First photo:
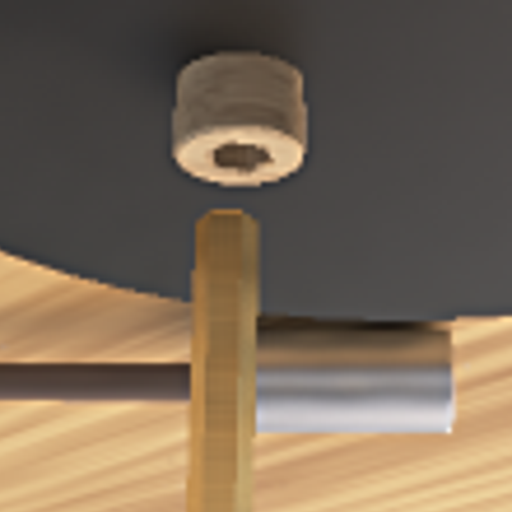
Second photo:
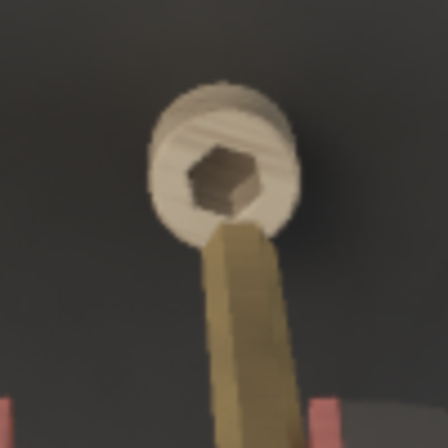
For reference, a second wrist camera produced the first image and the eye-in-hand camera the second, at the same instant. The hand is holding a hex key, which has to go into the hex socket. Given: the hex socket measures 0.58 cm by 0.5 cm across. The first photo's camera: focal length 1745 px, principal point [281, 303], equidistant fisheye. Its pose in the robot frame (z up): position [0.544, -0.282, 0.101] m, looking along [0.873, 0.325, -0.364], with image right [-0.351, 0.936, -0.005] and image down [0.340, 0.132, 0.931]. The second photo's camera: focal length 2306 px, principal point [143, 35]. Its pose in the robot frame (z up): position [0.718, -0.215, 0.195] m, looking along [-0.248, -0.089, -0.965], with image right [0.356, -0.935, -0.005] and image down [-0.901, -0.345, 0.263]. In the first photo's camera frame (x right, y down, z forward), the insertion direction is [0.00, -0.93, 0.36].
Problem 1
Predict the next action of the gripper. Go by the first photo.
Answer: Turn the hex key 18° clockwise, as seen from its rear end. Shift the hex key 0.8 mm right and 2.5 mm to the far side. Then guide it straight in.
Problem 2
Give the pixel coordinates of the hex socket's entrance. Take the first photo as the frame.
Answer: [238, 158]
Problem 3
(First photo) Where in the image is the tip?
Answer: [227, 219]
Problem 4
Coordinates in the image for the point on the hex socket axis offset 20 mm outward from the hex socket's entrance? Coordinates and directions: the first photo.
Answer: [235, 383]
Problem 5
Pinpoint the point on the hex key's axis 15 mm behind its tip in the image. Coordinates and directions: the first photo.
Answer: [222, 392]
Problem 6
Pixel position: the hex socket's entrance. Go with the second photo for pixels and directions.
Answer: [225, 183]
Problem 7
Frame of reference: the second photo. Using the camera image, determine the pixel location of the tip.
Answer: [238, 248]
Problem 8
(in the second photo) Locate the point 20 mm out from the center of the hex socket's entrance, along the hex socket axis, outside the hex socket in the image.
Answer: [234, 284]
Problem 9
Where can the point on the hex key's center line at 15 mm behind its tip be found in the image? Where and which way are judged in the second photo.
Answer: [248, 336]
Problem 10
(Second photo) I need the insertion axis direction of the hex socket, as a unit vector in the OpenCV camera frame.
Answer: [0.01, -0.26, 0.96]
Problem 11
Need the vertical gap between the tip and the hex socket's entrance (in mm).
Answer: 6.8
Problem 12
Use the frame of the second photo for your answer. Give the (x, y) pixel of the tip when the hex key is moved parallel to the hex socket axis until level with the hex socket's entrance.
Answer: [235, 216]
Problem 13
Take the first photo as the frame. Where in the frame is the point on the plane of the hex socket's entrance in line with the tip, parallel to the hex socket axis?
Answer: [228, 145]
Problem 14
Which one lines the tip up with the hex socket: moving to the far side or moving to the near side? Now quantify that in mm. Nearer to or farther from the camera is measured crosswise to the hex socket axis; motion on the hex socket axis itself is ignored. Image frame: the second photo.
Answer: 2.5 mm to the near side
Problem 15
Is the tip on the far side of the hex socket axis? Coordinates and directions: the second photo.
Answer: Yes
